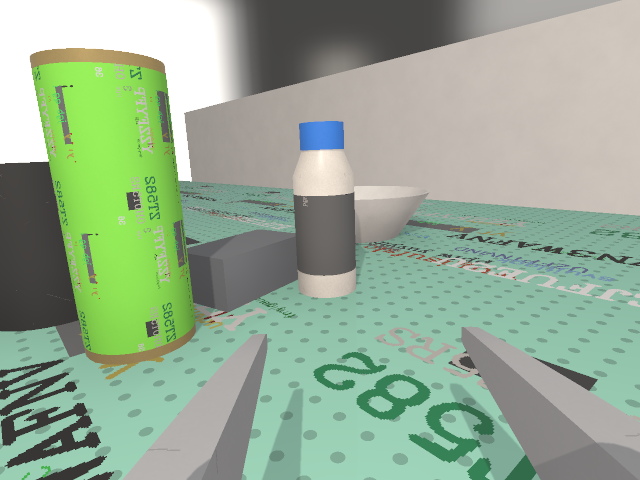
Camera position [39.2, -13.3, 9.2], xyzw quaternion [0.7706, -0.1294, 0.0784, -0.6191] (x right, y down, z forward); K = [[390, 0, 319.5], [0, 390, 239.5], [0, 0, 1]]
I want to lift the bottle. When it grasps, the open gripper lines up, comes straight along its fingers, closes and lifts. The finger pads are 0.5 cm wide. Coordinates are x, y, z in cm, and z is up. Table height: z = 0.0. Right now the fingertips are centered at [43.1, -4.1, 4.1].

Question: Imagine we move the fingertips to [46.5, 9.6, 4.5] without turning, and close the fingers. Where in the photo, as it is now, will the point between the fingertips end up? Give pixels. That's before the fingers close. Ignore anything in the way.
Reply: [325, 227]

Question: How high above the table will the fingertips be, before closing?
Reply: 4.5 cm

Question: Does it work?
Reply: No
